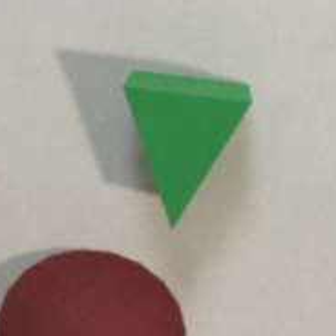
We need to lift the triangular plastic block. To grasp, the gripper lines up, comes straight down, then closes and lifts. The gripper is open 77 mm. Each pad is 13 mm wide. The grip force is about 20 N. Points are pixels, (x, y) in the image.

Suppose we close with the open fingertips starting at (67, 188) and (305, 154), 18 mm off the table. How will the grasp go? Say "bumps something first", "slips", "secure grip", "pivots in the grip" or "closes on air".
secure grip
